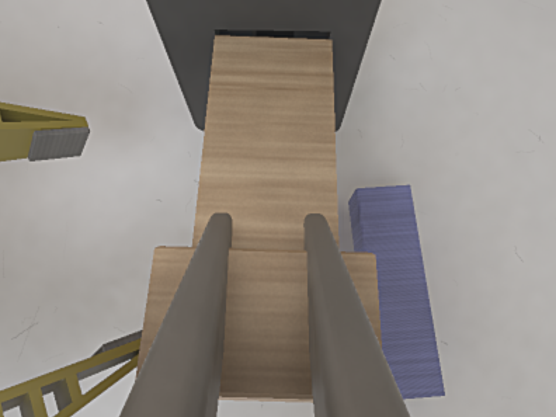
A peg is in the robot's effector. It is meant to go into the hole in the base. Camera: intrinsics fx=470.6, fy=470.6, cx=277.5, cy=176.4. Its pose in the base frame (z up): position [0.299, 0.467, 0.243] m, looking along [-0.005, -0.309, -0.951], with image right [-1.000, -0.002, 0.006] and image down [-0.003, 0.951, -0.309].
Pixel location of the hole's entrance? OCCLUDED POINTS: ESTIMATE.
(272, 62)
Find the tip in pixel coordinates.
(272, 72)
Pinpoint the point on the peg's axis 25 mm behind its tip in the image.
(270, 125)
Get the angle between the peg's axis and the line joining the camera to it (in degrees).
51°
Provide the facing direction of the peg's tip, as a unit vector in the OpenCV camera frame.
[0.02, -0.90, 0.44]
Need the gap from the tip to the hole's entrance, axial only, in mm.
5.6 mm
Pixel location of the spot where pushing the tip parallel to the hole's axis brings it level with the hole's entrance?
(272, 60)
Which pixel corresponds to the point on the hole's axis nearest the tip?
(272, 74)
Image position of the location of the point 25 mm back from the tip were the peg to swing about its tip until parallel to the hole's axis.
(271, 130)
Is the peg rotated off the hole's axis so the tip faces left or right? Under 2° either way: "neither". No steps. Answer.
neither
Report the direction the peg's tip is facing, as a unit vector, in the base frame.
[-0.02, -0.99, -0.14]
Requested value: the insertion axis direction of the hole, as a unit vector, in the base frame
[-0.01, -1.00, 0.00]
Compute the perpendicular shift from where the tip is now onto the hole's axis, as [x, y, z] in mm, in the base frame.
[0.1, 0.0, -1.3]
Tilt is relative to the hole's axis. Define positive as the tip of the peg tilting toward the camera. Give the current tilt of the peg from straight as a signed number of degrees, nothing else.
-8
